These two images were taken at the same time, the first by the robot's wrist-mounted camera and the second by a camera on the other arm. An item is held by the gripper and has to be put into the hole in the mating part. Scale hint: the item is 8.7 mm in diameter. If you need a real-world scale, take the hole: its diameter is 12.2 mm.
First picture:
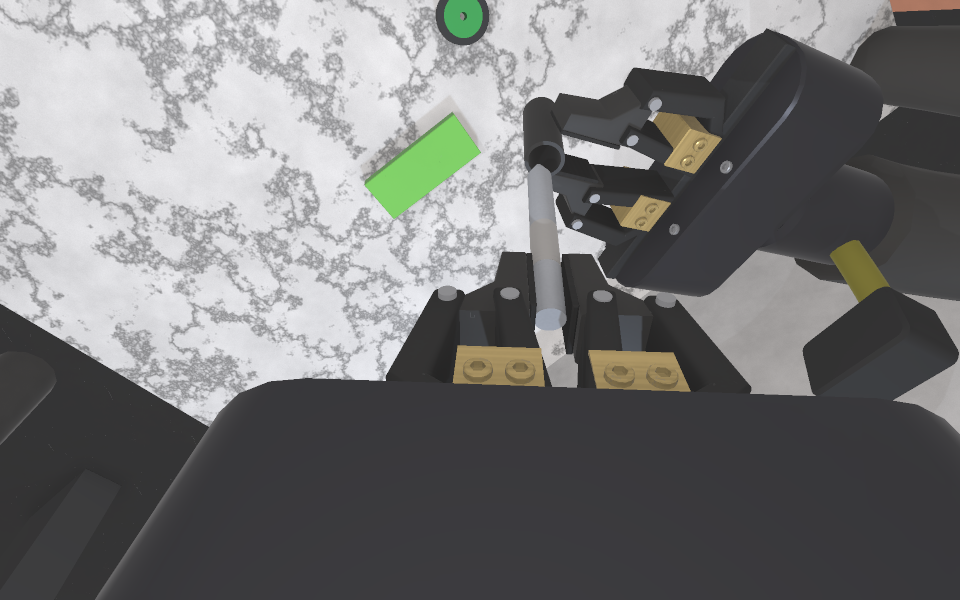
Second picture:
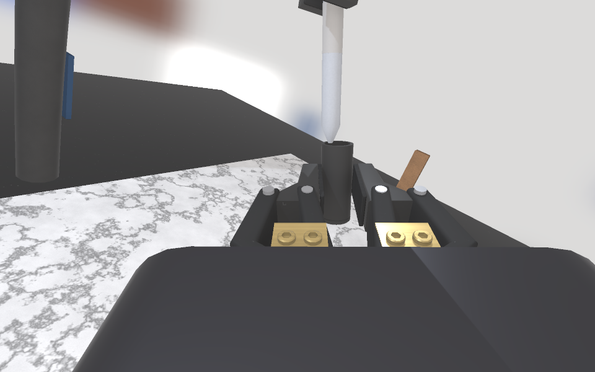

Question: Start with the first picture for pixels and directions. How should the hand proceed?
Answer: Move the item 2.4 mm to the right and 2.3 mm toward the viewer. Then push it straight in.
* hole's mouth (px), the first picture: (544, 159)
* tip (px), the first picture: (538, 166)
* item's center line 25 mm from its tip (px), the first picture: (541, 204)
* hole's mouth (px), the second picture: (337, 143)
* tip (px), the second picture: (330, 142)
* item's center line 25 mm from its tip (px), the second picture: (331, 87)
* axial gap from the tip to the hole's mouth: 0.2 mm
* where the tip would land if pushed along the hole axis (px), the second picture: (330, 143)
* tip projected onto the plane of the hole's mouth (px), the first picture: (538, 166)
